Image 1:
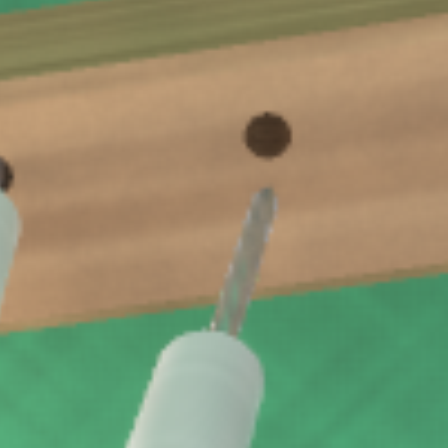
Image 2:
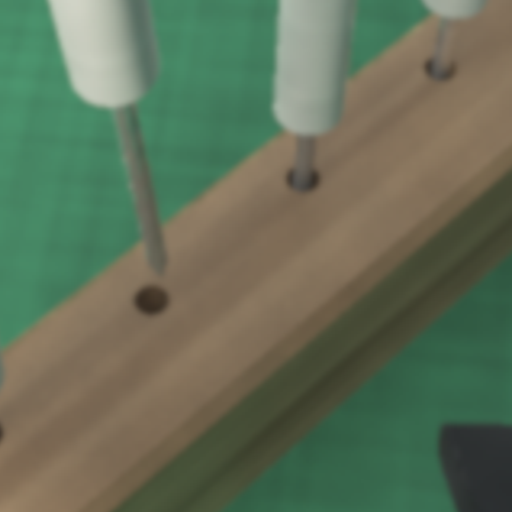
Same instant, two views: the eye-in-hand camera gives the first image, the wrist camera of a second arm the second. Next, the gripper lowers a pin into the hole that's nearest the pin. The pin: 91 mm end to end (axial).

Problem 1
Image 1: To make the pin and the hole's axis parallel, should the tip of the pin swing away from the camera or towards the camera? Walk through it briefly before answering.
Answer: Tip at (269, 188)
30 mm back along its center line: (219, 349)
If it were straight, that would be at (272, 334)
The difference has a component of 15.1 px away from the camera
At about 13.24 px/mm, that's 15.1 / 13.24 = 1.1 mm
Its back end leans asin(1.1 / 30) = 2° that way, so its tip points towards the camera
=> away

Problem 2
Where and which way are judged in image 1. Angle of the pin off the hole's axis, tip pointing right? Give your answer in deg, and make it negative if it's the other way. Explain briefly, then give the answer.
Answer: Tip at (269, 188)
30 mm back along its center line: (219, 349)
If it were straight, that would be at (272, 334)
The difference has a component of 54.0 px left
At about 14.41 px/mm, that's 54.0 / 14.41 = 3.7 mm
Its back end leans asin(3.7 / 30) = 7° that way, so its tip points right
=> 7

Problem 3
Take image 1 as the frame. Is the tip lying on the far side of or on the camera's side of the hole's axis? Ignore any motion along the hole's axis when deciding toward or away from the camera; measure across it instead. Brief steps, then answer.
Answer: Image 1: tip at (269, 188), hole at (267, 135)
Image 2: tip at (161, 276), hole at (151, 300)
Let g be the gap along the axis, d the offset away from image 1's camera, and s the offset to the right in image 1
s ≈ 0.0 mm
In image 1 it looks 4.2 mm out along the axis: 0.31 g + 0.95 d = 4.2
In image 2 it looks 2.4 mm out along the axis: 0.57 g - 0.69 d + 0.46 s = 2.4
Solving: g = 6.9 mm, d = 2.2 mm
=> far side
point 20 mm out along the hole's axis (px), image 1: (269, 219)
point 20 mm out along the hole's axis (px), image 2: (143, 183)
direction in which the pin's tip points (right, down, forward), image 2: [0.11, 0.40, 0.91]
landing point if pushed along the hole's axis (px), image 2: (163, 313)
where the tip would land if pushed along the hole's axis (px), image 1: (268, 160)

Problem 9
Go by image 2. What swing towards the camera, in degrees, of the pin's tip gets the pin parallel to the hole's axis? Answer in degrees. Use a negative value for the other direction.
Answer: 6

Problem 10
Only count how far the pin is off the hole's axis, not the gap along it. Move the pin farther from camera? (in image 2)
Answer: Yes

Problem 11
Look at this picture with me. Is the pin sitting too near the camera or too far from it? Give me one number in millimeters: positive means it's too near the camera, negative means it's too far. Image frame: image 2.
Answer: +1.8 mm
